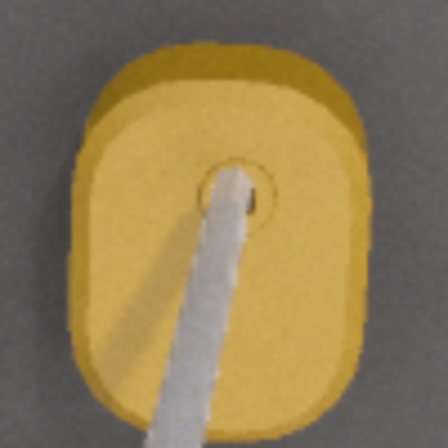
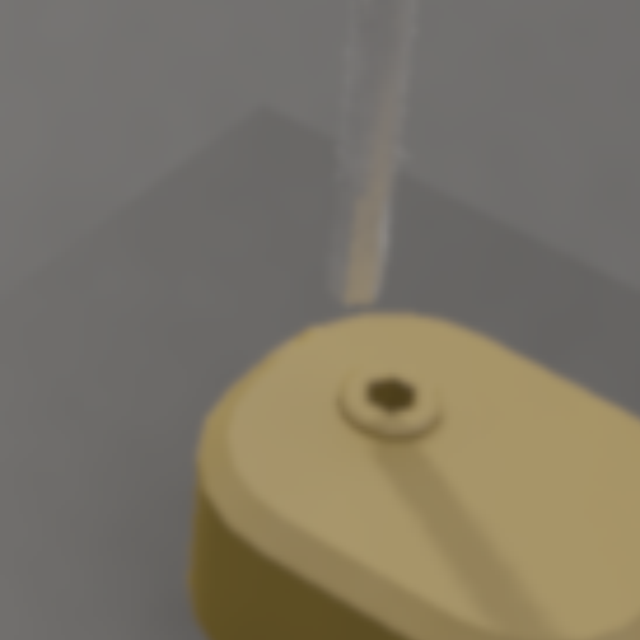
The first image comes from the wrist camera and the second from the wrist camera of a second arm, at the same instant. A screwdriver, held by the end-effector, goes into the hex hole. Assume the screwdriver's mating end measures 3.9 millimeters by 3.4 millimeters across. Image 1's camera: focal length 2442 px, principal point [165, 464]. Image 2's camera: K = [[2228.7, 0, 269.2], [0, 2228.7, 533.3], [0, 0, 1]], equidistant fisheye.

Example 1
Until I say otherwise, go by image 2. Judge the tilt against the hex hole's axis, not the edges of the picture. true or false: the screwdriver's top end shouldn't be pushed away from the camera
false

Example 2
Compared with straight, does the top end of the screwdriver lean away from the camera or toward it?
toward
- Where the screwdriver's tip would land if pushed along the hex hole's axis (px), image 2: [342, 372]
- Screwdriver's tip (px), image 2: [354, 290]
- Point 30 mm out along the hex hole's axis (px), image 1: [230, 311]
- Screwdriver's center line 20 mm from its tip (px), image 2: [378, 62]

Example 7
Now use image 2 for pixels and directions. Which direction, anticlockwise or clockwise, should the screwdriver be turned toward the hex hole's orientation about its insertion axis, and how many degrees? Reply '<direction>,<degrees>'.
anticlockwise,14.9

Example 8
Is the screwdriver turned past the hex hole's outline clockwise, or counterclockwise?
clockwise
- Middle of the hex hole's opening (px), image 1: [237, 201]
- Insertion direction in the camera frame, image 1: [0.05, -0.41, 0.91]
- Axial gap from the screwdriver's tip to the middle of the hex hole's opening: 8 mm
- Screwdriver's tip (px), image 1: [232, 185]
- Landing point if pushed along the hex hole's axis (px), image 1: [234, 160]

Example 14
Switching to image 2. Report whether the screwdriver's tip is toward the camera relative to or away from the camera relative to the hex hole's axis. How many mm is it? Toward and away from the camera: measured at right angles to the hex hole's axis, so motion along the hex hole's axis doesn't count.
Away, 2 mm
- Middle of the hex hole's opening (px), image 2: [391, 394]
